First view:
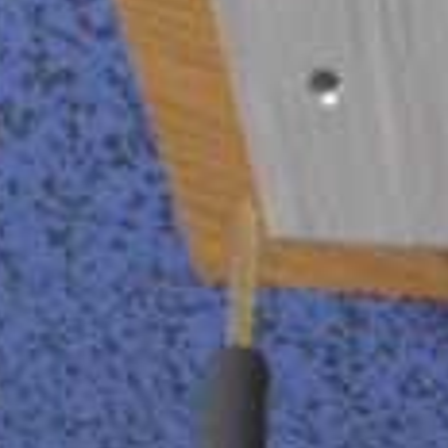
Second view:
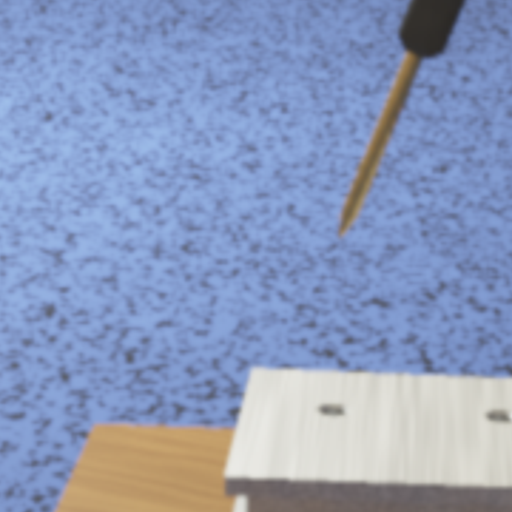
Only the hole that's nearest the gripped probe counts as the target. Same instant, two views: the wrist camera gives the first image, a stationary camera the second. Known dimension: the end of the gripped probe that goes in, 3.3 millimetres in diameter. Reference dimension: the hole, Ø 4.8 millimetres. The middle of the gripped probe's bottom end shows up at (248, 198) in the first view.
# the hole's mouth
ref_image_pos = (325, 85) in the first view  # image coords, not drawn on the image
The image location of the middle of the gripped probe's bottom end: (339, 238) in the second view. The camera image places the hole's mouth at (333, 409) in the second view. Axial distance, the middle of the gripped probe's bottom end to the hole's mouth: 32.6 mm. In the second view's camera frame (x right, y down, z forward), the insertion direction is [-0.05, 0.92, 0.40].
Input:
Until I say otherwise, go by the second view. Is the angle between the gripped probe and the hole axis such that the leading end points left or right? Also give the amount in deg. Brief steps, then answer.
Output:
Leading end at (339, 238)
30 mm back along its center line: (402, 86)
If it were straight, that would be at (342, 72)
The difference has a component of 60.0 px right
At about 5.72 px/mm, that's 60.0 / 5.72 = 10.5 mm
Its rear end leans asin(10.5 / 30) = 20° that way, so its leading end points left
Answer: left, 20 degrees
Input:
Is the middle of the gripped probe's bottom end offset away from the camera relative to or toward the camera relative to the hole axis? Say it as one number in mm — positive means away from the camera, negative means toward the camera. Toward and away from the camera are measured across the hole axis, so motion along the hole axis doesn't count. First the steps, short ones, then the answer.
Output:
The second view: leading end at (339, 238), hole at (333, 409)
The first view: leading end at (248, 198), hole at (325, 85)
Let g be the gap along the axis, d the offset away from the second view's camera, and s the offset to the right in the second view
s ≈ 0.4 mm
In the second view it looks 31.1 mm out along the axis: 0.93 g + 0.38 d = 31.1
In the first view it looks 19.2 mm out along the axis: 0.64 g - 0.6 d - 0.48 s = 19.2
Solving: g = 32.5 mm, d = 2.3 mm
Answer: 2.3
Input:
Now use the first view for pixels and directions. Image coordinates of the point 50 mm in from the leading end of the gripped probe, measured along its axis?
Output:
(232, 432)
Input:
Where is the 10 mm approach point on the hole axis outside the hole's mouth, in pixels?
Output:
(303, 122)
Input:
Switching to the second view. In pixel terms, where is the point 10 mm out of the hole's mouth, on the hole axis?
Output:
(334, 359)
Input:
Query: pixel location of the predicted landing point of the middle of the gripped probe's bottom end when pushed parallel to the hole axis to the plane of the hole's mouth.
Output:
(335, 404)
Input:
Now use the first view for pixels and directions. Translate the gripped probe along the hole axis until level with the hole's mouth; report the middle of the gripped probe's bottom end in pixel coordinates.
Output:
(324, 72)
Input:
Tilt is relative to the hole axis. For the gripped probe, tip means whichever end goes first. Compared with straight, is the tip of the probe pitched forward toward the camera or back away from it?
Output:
The tip is pitched back away from the camera.
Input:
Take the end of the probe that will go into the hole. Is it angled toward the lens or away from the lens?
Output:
Away from the lens
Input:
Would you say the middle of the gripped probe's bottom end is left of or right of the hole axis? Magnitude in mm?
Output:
left, 1.2 mm
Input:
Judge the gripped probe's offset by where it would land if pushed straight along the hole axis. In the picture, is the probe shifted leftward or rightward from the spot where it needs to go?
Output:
It's shifted leftward.
